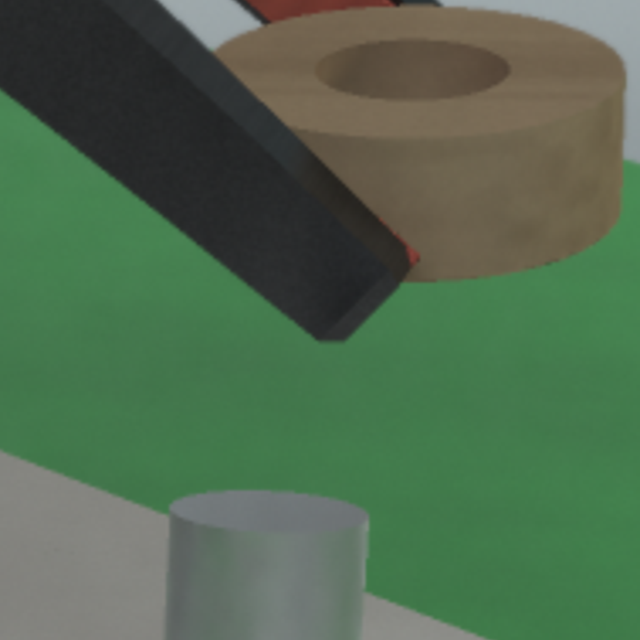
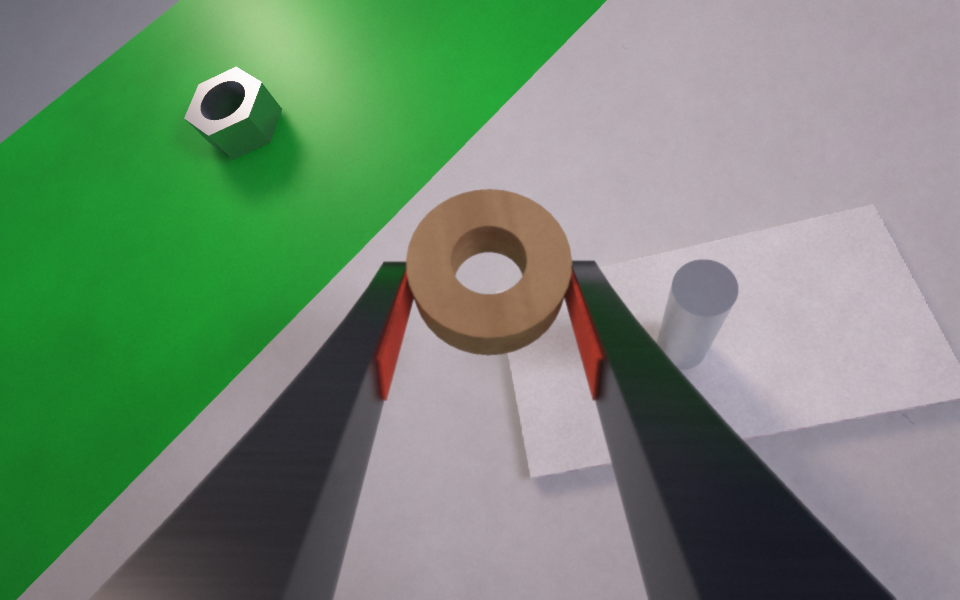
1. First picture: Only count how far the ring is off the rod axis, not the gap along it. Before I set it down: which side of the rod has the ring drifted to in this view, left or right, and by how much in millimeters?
Right, 7.5 millimeters

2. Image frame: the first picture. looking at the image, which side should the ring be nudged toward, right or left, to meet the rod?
left

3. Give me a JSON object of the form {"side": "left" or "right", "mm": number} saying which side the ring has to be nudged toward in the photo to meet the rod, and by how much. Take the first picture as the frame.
{"side": "left", "mm": 7.5}

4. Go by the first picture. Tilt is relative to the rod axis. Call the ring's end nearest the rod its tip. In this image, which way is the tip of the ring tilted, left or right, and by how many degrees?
Right, 2 degrees

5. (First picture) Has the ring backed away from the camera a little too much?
Yes

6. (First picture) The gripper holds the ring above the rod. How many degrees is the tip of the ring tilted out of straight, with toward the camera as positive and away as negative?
-11°

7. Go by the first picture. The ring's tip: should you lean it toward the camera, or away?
toward
